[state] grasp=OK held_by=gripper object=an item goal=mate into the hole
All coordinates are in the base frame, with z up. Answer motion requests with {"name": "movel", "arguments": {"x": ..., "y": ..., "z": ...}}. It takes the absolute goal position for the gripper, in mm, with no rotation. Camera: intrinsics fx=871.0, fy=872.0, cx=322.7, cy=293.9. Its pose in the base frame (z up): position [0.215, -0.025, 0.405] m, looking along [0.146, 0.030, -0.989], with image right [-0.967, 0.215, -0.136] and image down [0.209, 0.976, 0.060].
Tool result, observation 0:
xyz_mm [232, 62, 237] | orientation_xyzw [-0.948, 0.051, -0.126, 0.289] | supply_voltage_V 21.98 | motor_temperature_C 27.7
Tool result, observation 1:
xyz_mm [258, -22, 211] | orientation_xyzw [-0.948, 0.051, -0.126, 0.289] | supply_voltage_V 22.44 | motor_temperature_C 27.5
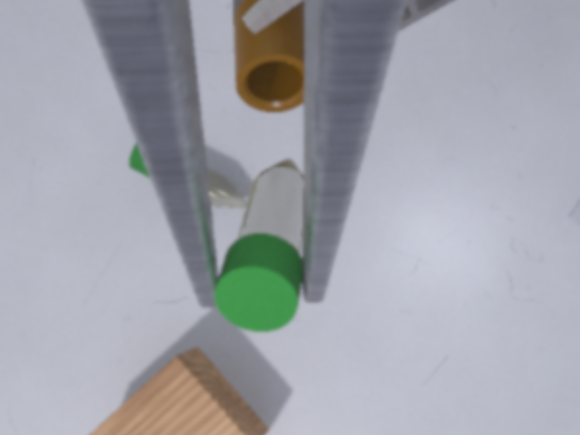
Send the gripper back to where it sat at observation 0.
{"name": "movel", "arguments": {"x": 232, "y": 62, "z": 237}}
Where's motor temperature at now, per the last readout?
27.5 C
